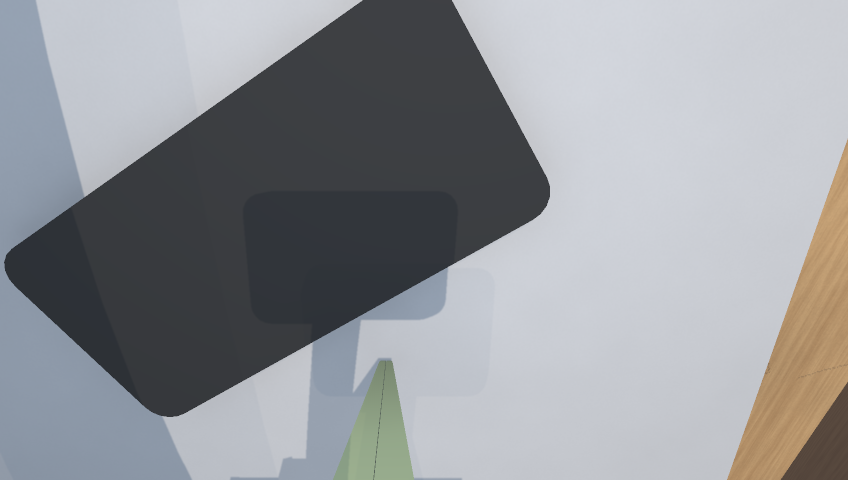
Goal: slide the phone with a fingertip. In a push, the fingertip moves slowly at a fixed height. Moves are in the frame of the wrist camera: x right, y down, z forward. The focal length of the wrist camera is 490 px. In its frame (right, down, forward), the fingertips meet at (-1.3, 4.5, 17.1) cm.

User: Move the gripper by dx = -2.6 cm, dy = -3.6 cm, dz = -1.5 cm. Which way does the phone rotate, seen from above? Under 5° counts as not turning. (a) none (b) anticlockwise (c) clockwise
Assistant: a
